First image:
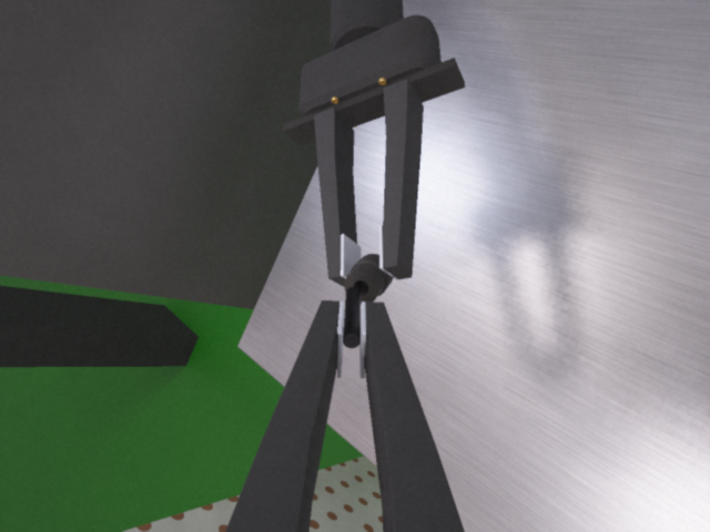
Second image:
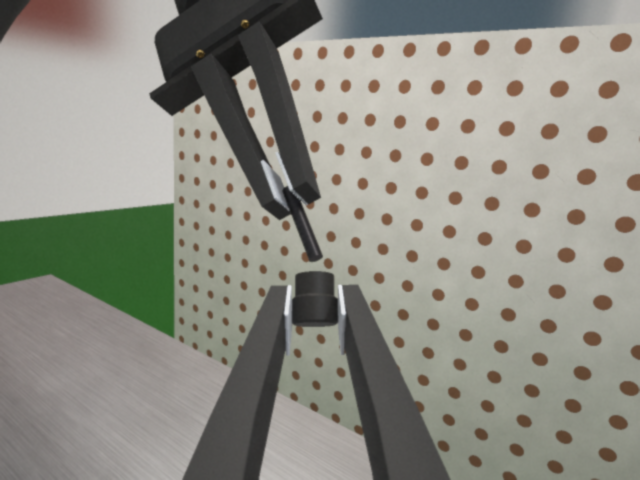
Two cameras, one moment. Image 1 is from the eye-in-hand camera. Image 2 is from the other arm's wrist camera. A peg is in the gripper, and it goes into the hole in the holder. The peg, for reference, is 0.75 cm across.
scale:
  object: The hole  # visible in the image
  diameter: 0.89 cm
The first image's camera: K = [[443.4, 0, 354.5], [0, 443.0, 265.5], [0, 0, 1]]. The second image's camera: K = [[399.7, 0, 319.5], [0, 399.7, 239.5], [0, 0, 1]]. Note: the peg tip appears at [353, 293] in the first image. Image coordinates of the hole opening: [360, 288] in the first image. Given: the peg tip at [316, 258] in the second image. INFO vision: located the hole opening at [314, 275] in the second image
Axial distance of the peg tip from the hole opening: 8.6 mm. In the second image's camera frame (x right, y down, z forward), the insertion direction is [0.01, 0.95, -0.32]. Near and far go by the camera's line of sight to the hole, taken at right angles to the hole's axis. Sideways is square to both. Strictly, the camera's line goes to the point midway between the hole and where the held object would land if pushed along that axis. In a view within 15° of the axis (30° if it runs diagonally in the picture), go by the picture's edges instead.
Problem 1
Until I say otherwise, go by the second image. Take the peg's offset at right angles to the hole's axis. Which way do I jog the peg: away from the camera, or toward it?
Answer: away

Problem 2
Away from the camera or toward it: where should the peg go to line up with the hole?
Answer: Away from it

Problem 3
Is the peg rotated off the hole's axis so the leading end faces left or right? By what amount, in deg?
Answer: Right, 20°

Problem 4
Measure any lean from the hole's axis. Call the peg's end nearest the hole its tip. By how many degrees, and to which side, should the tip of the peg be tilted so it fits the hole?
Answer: 20° to the left

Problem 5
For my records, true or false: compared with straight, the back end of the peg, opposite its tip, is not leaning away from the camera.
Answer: False

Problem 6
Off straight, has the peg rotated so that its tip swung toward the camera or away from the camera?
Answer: Toward the camera
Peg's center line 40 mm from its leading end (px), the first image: [351, 335]
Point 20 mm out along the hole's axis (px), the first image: [346, 304]
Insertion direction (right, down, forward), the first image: [0.37, -0.36, 0.86]
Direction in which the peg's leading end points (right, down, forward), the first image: [0.01, -0.40, 0.92]
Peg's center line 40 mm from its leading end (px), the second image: [291, 195]
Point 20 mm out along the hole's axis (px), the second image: [314, 237]
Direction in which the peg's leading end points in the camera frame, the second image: [0.35, 0.84, -0.42]
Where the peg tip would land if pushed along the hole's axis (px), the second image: [316, 275]
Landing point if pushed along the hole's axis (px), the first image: [359, 286]
